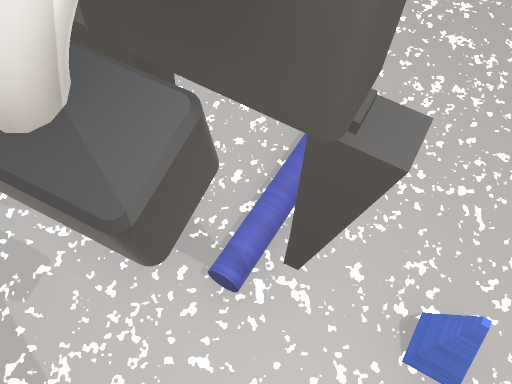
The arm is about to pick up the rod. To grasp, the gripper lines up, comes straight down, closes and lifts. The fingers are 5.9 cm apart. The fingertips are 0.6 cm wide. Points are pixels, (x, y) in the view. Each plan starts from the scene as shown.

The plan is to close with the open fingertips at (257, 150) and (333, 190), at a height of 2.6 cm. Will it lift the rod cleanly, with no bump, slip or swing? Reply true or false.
false

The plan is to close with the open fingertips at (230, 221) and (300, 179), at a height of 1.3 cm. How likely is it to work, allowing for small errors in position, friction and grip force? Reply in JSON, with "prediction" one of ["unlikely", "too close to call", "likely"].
{"prediction": "unlikely"}

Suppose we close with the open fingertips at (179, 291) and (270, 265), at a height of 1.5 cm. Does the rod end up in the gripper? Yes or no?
No

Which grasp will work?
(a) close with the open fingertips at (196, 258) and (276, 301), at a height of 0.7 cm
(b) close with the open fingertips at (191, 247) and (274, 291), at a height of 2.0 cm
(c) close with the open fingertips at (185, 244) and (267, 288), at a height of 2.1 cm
(a)

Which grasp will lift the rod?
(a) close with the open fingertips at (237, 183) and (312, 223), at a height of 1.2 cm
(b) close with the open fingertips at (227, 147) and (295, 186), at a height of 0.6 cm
(a)

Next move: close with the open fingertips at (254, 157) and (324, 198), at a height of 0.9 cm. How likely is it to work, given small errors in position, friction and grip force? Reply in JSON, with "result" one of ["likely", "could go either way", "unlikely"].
{"result": "likely"}

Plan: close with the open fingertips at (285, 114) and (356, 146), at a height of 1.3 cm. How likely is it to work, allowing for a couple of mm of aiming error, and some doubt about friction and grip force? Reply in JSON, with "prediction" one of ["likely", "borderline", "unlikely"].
{"prediction": "borderline"}
